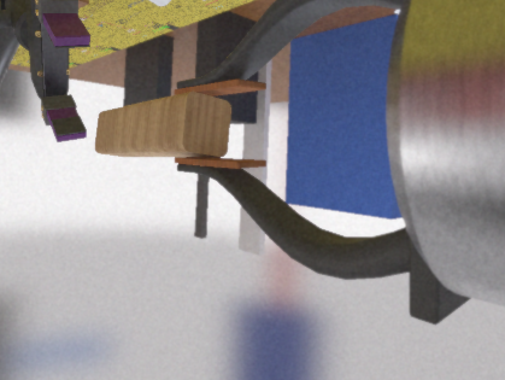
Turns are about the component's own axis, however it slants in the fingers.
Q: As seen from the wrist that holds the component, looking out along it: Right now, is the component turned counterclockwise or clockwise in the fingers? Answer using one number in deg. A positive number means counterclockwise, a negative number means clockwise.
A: -8.7
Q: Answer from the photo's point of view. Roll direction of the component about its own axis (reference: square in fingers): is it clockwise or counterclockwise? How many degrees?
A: 8.7° clockwise
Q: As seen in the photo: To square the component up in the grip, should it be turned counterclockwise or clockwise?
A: counterclockwise
